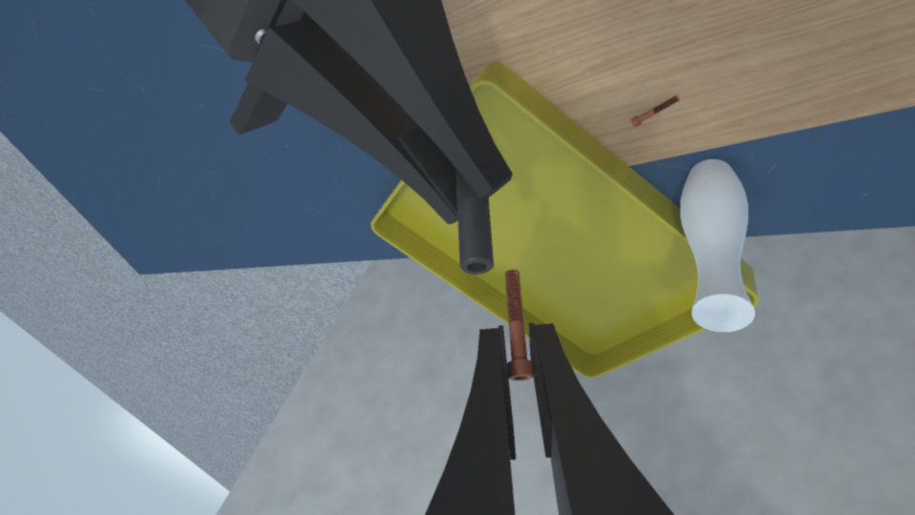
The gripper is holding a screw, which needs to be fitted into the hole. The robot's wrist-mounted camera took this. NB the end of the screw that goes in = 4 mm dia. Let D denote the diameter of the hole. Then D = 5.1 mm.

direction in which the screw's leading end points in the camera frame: [-0.02, -0.87, 0.49]
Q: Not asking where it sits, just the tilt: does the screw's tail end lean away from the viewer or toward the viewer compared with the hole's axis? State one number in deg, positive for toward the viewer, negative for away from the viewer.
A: 0
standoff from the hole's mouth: 0 mm
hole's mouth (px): (476, 267)
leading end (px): (511, 272)
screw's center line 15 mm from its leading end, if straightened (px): (517, 325)
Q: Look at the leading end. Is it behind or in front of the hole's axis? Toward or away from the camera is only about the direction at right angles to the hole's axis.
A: behind
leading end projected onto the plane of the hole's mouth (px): (511, 271)
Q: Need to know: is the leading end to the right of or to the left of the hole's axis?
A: right
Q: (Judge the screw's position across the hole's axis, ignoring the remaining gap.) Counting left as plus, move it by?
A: 9 mm
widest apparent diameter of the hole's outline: 20 px
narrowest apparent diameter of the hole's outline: 9 px
